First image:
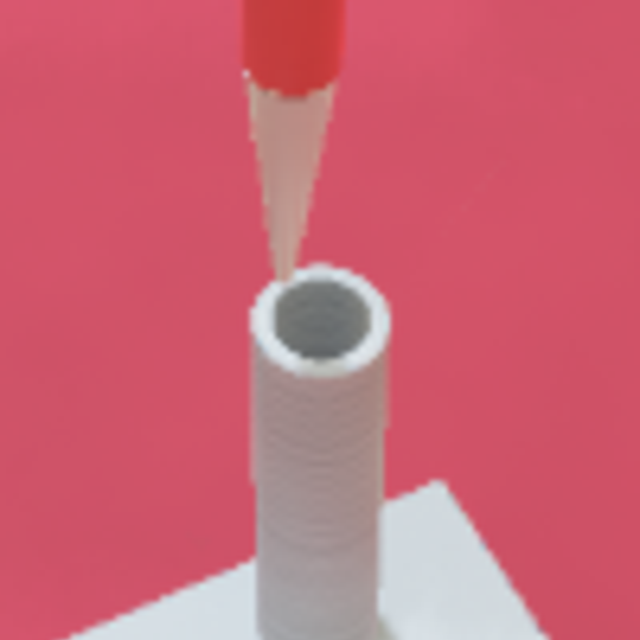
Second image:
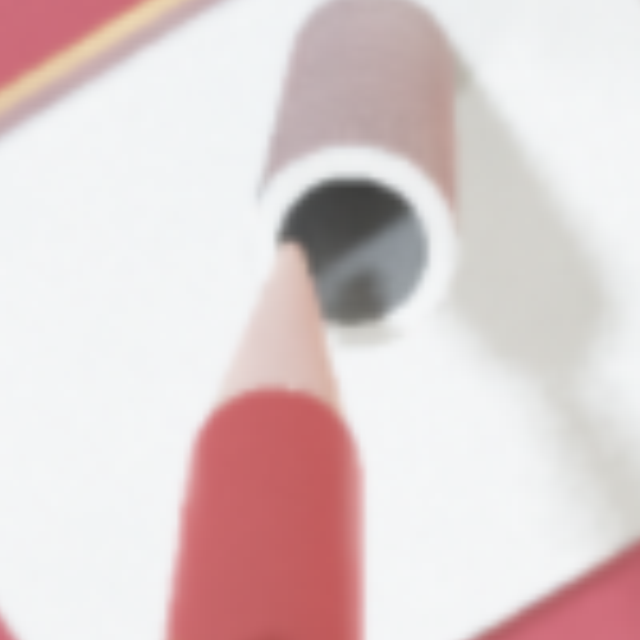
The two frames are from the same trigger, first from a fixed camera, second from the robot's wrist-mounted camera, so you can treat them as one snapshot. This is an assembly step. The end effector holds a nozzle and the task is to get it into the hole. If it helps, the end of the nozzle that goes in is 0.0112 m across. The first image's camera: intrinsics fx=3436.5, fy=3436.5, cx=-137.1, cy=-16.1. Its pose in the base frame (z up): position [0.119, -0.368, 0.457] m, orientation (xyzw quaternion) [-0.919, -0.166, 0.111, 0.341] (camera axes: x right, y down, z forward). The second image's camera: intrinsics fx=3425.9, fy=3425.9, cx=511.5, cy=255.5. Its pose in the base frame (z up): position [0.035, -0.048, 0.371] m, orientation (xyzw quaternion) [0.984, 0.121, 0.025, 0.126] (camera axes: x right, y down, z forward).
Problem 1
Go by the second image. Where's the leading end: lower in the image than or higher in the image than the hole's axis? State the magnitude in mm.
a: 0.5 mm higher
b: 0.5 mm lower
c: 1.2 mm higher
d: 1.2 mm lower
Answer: c
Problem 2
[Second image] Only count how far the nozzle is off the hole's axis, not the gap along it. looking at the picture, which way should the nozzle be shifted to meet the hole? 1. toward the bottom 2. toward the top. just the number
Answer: 1
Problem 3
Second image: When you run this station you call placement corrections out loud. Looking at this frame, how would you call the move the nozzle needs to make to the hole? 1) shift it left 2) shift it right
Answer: 2
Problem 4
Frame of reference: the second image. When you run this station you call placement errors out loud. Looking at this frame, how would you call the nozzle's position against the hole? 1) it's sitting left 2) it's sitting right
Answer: 1
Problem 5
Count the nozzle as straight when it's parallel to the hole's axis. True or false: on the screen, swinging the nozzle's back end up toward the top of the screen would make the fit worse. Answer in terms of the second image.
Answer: False
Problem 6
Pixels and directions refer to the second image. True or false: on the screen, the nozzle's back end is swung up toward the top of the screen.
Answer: False
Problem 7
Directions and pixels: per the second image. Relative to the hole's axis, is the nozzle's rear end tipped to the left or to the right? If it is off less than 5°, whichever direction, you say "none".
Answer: none
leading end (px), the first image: [283, 278]
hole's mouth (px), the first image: [321, 319]
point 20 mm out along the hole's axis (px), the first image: [322, 223]
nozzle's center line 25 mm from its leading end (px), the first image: [287, 163]
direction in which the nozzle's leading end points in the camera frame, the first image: [0.08, 0.62, 0.78]
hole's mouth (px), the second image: [351, 250]
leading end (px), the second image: [289, 256]
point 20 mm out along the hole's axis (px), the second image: [344, 316]
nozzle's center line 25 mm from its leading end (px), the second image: [282, 361]
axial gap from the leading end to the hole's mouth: 6.5 mm
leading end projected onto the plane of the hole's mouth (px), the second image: [293, 236]
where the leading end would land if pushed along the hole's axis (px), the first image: [283, 309]
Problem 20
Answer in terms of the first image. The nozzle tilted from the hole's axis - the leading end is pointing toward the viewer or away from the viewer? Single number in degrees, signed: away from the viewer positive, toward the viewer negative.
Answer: 3
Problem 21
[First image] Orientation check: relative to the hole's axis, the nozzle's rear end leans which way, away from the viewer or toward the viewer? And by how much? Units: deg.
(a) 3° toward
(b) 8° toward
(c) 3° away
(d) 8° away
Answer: a
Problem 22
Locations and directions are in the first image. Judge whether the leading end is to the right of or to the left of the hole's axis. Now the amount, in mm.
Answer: 4.7 mm left
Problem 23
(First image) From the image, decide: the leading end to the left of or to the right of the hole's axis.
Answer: left
